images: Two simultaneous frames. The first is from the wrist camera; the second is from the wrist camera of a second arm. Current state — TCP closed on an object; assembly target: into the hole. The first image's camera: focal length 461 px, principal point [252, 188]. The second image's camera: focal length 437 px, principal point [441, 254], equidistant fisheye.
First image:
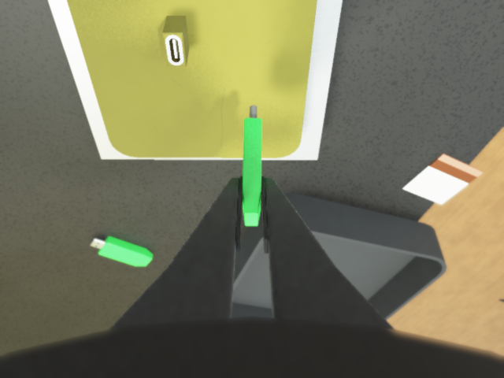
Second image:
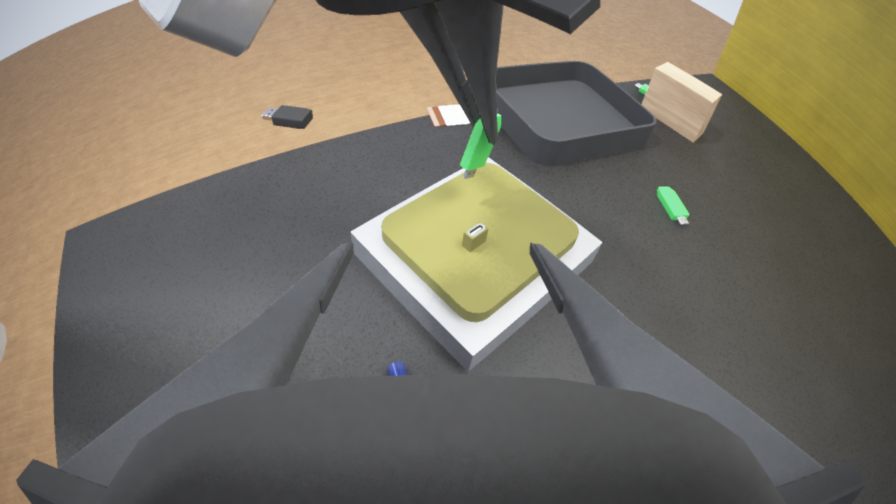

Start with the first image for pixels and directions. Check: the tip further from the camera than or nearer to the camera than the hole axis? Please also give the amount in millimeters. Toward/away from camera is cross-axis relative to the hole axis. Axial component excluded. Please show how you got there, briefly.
The first image: tip at [253, 111], hole at [174, 50]
The second image: tip at [468, 177], hole at [476, 229]
Let g be the gap along the axis, d the offset away from the first image's camera, and s the offset to the right in the first image
s ≈ 26.8 mm
In the first image it looks 12.6 mm out along the axis: 0.54 g + 0.83 d - 0.14 s = 12.6
In the second image it looks -9.5 mm across the axis (right is positive): 0.7 d - 0.71 s = -9.5
Solving: g = 9.4 mm, d = 13.6 mm
Answer: further, 13.6 mm
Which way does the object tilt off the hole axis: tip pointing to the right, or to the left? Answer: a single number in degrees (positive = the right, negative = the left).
-1
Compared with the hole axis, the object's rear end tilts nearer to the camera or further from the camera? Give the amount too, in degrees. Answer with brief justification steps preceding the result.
If it were straight, the object would be seen about 39° from end-on
It's seen about 56° from end-on
Its rear end leans 56 - 39 = 17° further from the camera, so its tip points nearer to the camera
Answer: further, 17°
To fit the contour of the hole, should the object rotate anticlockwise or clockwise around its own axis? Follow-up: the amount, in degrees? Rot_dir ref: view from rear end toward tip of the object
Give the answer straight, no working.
0°
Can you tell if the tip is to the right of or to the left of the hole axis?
right
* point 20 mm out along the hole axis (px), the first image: [166, 89]
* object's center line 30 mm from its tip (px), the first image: [251, 195]
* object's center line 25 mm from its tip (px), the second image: [483, 136]
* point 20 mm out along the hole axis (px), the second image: [481, 201]
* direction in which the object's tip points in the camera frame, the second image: [-0.29, 0.73, 0.62]
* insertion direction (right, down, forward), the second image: [-0.07, 0.62, 0.78]
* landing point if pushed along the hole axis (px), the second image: [466, 189]
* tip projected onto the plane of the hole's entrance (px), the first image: [253, 95]
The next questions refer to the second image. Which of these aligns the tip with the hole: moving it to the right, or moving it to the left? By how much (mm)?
right, 8.7 mm
